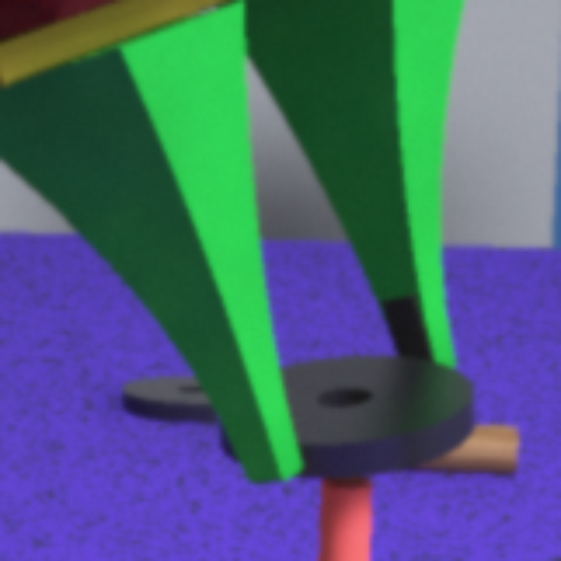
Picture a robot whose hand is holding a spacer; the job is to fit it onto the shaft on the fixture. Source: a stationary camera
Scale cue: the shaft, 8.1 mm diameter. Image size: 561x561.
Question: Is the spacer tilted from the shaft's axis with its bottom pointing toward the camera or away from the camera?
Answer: away

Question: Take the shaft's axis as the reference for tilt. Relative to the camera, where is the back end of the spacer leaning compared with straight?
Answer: Toward the camera

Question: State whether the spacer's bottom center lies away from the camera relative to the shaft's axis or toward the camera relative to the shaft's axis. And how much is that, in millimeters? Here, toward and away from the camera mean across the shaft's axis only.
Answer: Hard to tell from this view: somewhere between 0.0 mm and 10.0 mm away. I'd look again from closer, or from another side.

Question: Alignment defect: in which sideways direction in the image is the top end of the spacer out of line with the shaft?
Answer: Left

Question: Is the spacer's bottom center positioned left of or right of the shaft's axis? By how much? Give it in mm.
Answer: left, 0.2 mm

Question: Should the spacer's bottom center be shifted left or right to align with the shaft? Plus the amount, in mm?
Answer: right, 0.2 mm

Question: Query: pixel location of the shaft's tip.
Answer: (346, 479)

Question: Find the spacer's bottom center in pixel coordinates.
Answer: (346, 431)

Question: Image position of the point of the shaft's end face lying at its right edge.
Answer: (368, 480)

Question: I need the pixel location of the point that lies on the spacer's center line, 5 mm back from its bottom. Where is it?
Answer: (344, 402)

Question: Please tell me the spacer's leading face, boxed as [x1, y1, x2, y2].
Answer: [220, 388, 476, 479]

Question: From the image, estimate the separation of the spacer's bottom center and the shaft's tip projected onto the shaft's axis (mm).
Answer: 7.4 mm

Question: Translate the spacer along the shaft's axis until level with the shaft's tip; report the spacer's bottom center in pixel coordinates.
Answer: (345, 477)
